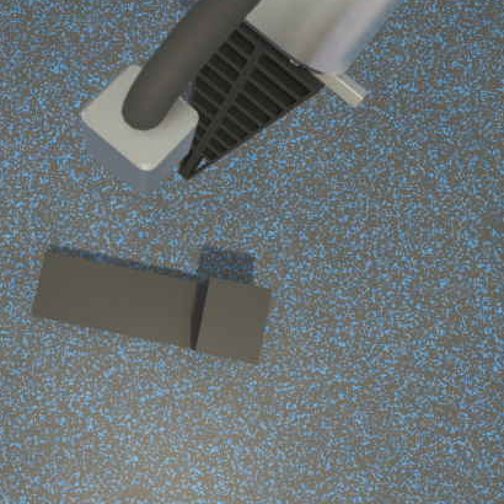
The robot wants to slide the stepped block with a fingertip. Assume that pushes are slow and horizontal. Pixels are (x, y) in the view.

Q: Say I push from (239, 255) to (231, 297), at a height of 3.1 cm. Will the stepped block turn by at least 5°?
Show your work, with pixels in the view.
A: In the view, it goes mostly down.
The center of mass is at (177, 311).
The push's line passes right of the center of mass.
Pushing down, right of the center of mass, turns it clockwise.
Answer: Yes
